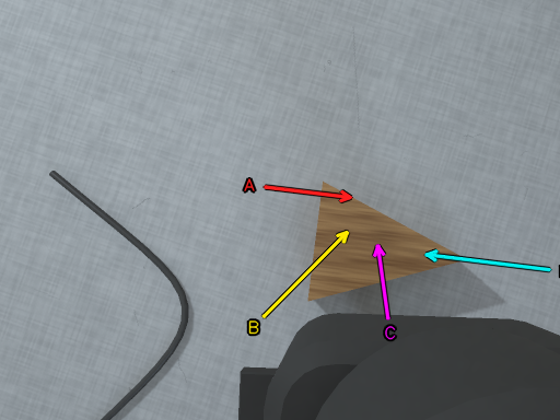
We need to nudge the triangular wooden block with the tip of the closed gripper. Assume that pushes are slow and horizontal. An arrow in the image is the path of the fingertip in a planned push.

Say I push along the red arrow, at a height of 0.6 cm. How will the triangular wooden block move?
It slides, and turns clockwise by about 30° (seen from above).
